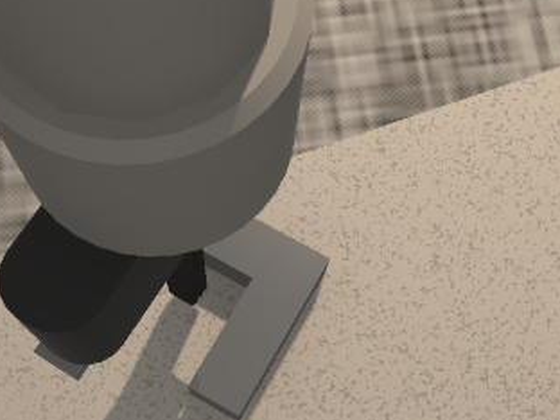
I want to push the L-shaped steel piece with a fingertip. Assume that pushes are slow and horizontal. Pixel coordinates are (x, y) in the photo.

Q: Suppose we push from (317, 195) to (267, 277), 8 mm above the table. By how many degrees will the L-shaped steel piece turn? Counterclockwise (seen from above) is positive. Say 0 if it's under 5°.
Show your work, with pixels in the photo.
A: In the photo, it goes mostly down.
The center of mass is at (252, 302).
The push's line passes through the center of mass.
Pushing down, through the center of mass, slides it with almost no turn.
Answer: 0
